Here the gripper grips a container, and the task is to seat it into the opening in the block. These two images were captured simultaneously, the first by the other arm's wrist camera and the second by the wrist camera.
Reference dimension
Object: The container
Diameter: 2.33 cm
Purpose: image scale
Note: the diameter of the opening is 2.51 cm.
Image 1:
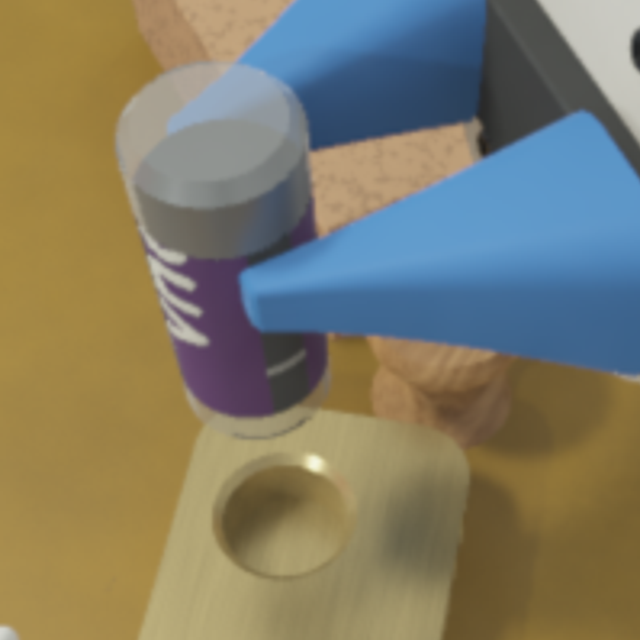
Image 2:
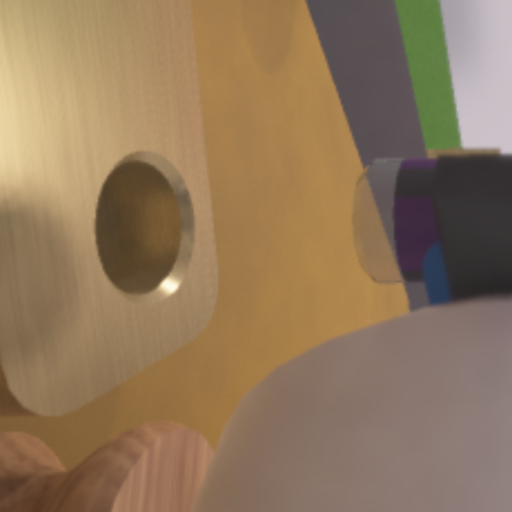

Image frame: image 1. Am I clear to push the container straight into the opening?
Yes. It's lined up and straight, so push it straight in.
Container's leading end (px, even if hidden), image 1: (259, 385)
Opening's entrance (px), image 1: (284, 514)
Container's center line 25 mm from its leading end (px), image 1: (238, 275)
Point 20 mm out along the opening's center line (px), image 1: (274, 456)
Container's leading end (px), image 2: (368, 221)
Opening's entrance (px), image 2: (150, 227)
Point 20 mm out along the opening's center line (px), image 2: (257, 225)
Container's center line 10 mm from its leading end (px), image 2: (421, 220)
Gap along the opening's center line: 41 mm
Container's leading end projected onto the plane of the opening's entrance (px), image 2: (151, 225)
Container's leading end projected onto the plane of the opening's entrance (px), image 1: (283, 516)
